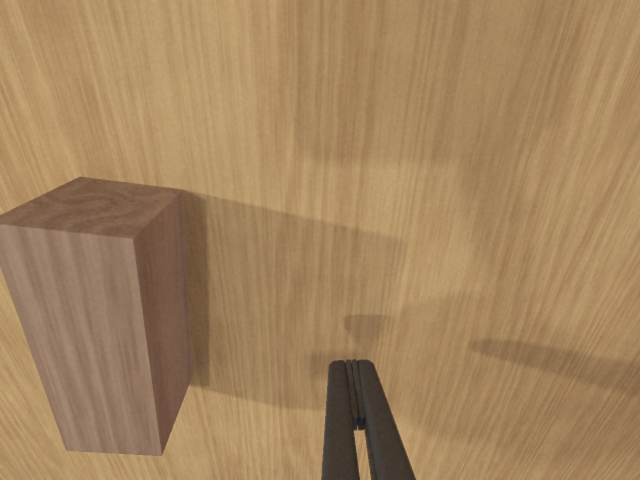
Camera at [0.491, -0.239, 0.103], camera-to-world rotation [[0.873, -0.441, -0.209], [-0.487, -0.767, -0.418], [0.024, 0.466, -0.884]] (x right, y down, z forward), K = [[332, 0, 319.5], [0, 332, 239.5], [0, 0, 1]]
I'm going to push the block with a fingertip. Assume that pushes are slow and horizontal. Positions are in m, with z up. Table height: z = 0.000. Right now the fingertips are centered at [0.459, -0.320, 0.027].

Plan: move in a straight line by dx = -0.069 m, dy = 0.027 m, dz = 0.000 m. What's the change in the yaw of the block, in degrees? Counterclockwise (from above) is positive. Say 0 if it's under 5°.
-24

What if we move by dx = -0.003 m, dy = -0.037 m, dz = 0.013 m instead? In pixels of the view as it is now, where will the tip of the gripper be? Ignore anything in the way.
[396, 466]

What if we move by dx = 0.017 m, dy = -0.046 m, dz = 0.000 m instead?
[448, 424]

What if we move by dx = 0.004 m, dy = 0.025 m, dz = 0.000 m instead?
[324, 310]
